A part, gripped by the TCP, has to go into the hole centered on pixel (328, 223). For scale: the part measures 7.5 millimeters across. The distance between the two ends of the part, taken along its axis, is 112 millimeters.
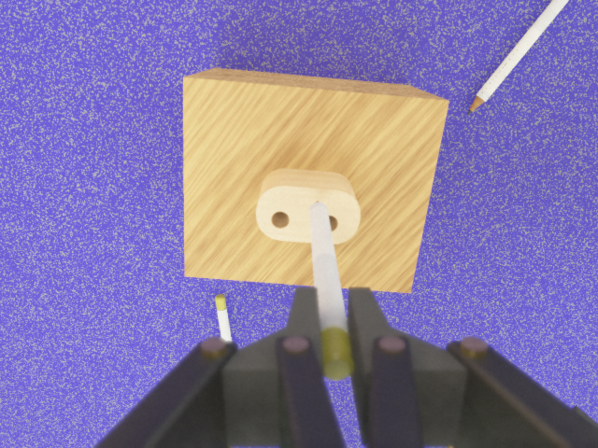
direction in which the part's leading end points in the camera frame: [0.00, -0.37, 0.93]
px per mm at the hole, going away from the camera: 2.0
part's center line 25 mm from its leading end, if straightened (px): [319, 221]

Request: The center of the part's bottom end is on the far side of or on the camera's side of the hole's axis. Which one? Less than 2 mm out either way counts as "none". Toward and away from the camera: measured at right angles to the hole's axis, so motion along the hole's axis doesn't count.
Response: camera's side

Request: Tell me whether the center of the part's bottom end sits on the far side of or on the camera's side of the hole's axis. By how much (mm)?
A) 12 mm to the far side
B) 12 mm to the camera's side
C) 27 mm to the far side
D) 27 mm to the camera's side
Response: B
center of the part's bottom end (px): [317, 201]
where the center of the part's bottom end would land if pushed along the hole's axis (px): [317, 199]
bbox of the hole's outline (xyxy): [319, 215, 338, 232]
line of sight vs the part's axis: 19 degrees
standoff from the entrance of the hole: 2 mm
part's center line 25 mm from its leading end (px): [319, 221]
